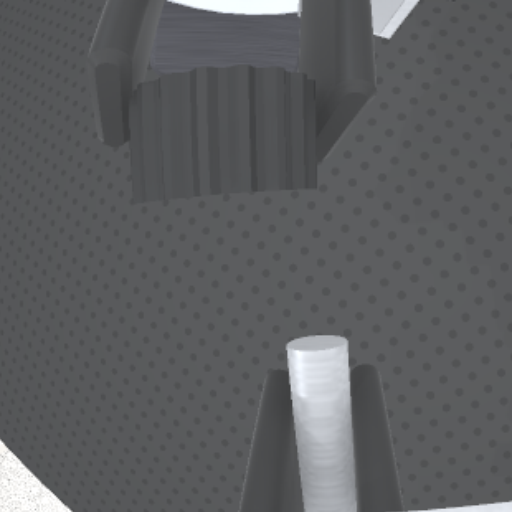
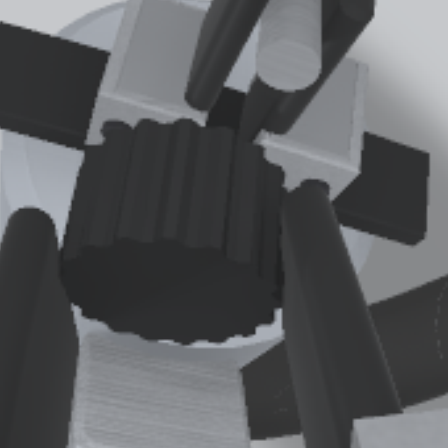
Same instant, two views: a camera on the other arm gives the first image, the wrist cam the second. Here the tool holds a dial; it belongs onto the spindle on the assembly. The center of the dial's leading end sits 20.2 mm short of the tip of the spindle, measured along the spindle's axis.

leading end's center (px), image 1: x=225, y=193
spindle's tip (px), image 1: x=316, y=342
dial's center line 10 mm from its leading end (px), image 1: x=222, y=113
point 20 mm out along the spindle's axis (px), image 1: x=306, y=189
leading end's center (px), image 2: x=182, y=186
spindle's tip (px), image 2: x=288, y=66
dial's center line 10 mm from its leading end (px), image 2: x=171, y=269
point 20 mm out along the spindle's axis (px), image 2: x=279, y=190
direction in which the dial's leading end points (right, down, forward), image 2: [0.07, -0.85, 0.53]
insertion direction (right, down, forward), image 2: [0.09, -0.80, 0.60]
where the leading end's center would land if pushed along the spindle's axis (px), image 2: x=205, y=62
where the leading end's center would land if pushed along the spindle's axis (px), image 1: x=241, y=354
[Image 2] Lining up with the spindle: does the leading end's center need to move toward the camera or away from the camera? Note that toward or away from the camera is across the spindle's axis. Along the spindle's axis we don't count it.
toward
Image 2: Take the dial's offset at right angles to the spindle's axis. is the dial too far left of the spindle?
yes
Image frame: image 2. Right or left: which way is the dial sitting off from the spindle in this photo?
left
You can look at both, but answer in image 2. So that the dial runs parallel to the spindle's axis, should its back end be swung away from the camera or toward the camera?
toward
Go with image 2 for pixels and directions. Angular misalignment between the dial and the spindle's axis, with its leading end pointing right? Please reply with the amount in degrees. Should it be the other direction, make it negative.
-1
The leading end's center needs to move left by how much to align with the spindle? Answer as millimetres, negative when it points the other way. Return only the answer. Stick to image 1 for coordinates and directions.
-9.9
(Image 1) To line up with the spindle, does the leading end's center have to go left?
no
